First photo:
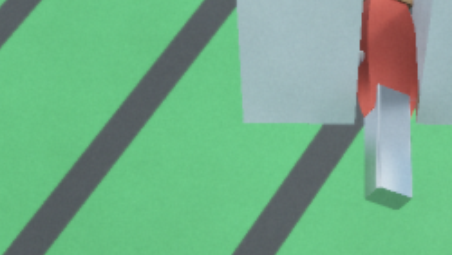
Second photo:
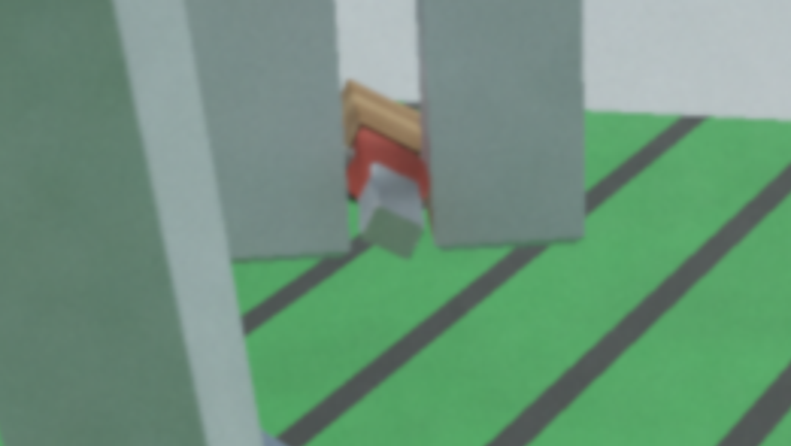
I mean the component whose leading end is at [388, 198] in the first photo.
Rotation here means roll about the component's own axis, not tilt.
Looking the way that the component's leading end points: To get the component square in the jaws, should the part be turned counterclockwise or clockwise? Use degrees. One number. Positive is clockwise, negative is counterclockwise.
29

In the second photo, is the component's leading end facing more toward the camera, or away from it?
Toward

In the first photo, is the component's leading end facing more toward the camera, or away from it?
Toward
